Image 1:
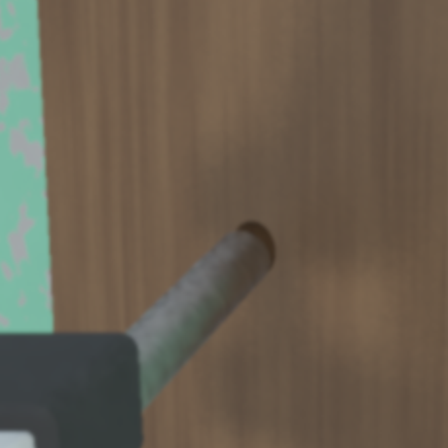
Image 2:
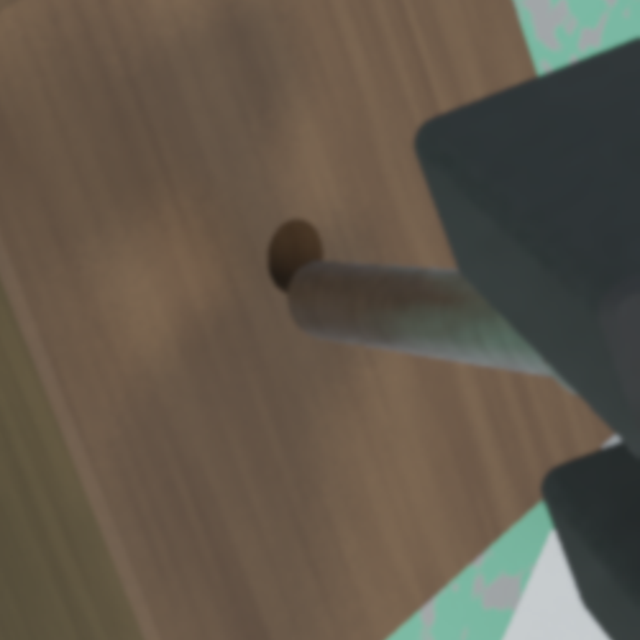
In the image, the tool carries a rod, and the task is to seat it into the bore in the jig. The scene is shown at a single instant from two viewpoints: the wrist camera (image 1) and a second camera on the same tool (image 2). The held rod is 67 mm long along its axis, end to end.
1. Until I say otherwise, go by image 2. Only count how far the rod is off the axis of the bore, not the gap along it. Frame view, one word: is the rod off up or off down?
down
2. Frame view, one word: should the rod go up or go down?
up
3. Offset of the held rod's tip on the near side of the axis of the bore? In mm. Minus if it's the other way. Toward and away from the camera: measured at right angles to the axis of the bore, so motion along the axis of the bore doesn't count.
+3
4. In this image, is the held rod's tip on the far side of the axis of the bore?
No
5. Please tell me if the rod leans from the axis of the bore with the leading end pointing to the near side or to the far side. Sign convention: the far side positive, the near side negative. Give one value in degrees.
+22
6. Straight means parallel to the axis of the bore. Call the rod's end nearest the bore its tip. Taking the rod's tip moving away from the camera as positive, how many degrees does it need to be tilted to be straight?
-22°
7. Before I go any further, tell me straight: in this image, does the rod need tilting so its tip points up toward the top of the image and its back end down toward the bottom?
Yes
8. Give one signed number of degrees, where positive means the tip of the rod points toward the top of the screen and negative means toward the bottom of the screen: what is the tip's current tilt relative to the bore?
-3
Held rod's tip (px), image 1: x=243, y=257
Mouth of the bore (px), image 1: x=253, y=248
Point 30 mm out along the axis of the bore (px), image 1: x=58, y=287
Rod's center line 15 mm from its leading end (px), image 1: x=185, y=317
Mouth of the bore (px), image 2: x=295, y=256
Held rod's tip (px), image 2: x=324, y=299
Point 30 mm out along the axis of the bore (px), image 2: x=604, y=317
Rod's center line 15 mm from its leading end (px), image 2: x=414, y=310
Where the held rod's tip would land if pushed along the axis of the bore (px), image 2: x=263, y=286
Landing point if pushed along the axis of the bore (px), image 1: x=282, y=249
